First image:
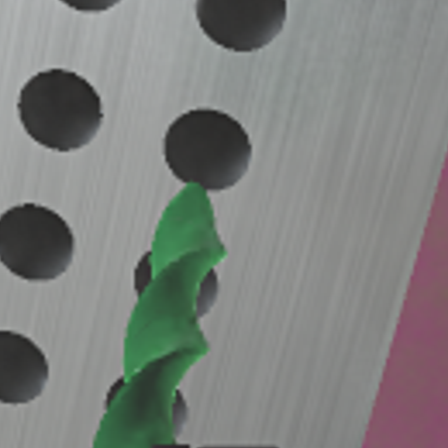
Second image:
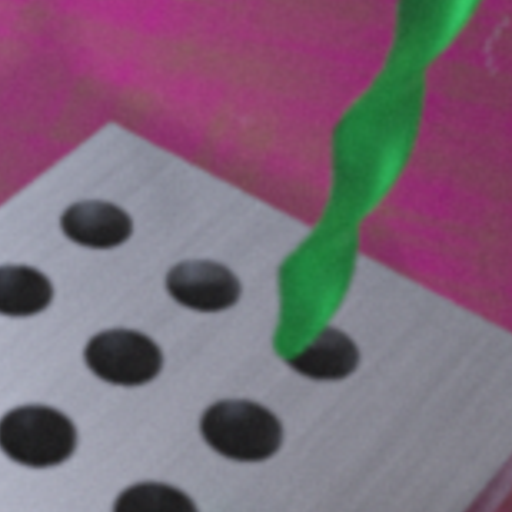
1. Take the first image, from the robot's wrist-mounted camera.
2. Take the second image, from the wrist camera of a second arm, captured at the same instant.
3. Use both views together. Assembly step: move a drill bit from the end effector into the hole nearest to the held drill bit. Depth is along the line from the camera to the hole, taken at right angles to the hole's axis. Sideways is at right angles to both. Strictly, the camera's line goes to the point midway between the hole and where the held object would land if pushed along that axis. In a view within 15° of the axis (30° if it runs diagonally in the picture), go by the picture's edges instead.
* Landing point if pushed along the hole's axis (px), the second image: [255, 435]
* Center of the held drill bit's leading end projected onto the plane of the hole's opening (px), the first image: [222, 151]
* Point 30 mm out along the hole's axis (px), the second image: [323, 169]
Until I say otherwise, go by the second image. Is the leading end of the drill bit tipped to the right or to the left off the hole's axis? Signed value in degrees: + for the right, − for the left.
-3
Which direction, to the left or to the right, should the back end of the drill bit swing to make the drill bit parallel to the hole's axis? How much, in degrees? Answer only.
3° left
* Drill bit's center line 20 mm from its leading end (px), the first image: [166, 343]
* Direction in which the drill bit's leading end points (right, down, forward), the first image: [0.20, -0.30, 0.93]
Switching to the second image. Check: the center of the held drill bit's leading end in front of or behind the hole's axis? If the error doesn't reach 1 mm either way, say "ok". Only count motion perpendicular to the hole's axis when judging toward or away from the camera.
ok
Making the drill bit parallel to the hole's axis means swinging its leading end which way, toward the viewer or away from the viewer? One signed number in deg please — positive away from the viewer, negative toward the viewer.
-1
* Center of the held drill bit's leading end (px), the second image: [288, 335]
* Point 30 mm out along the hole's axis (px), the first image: [137, 316]
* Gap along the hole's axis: 13.0 mm
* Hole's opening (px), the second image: [241, 429]
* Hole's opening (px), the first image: [207, 150]
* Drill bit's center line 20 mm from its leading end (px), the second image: [368, 149]
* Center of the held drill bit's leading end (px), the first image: [197, 214]
